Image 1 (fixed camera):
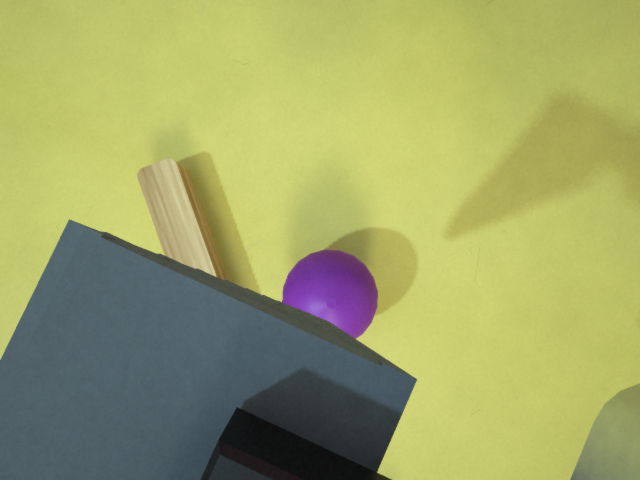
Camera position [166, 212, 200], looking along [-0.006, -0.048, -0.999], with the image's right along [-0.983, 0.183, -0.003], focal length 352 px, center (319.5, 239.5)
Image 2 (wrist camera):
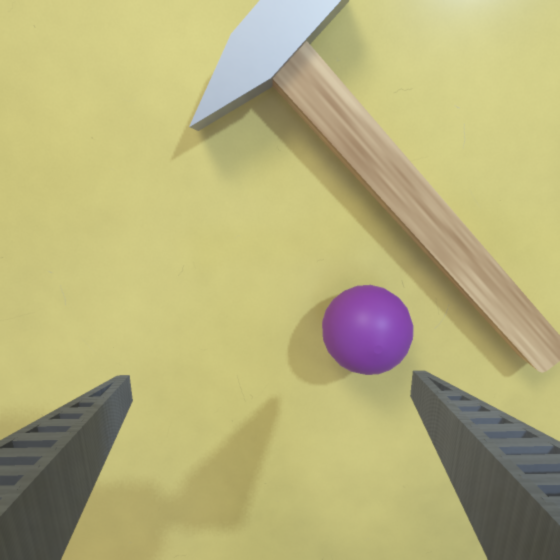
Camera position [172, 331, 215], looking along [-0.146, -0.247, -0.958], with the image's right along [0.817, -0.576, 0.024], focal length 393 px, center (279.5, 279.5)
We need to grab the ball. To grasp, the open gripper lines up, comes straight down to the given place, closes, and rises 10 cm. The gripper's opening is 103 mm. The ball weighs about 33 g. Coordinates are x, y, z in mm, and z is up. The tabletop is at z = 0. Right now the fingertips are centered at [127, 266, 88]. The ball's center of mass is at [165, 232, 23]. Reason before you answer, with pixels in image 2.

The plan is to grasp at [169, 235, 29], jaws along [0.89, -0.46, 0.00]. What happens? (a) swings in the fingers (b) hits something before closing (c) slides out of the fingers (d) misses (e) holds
Open fingertips: [272, 337] and [471, 311]
Their height above the table: 29 mm
Way in: clear.
The fingers overlap it by 18 mm from their tips.
Width at the pads: 45 mm
Once gripped, the pads press on it about 10° from head-on.
Weight: about 33 g
Center of mass: [366, 329], 5 mm horizontally from the middle of where it's gripped
The pads can hold that.
Answer: e
